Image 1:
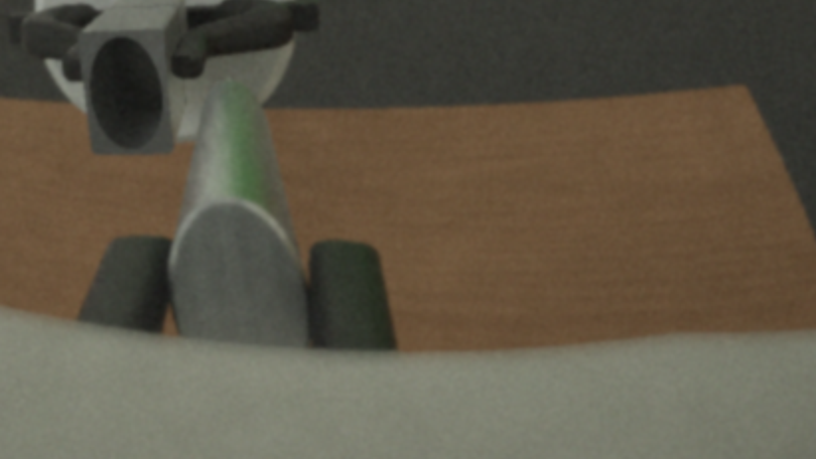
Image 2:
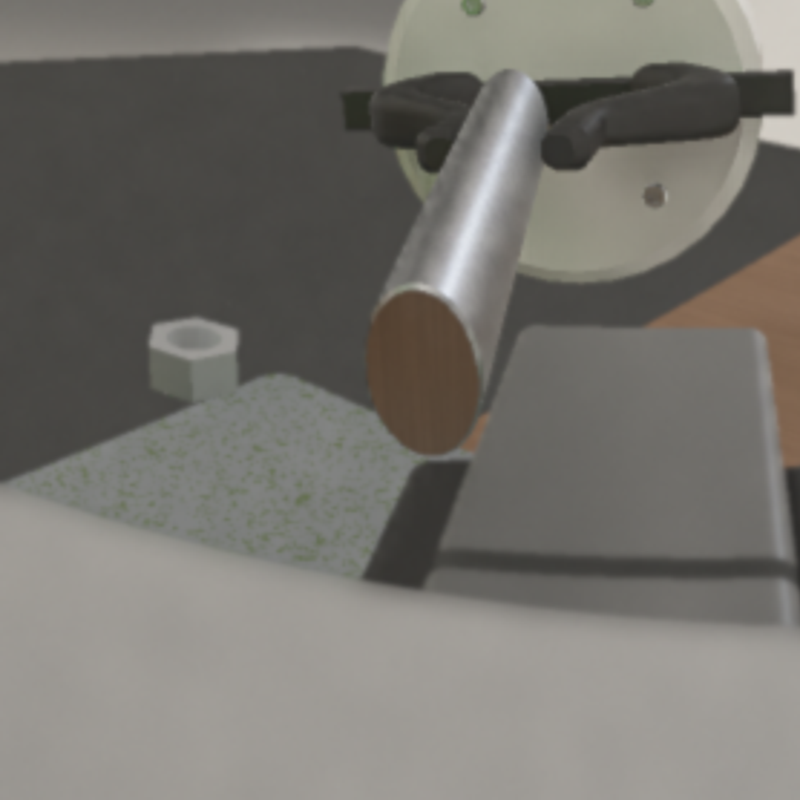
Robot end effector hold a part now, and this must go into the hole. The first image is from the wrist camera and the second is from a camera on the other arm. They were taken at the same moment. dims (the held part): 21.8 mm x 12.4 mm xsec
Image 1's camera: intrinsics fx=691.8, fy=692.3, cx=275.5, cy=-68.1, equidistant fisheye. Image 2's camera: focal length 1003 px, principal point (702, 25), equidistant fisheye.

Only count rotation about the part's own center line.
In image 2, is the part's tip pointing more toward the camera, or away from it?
toward
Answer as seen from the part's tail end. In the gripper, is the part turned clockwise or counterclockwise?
counterclockwise
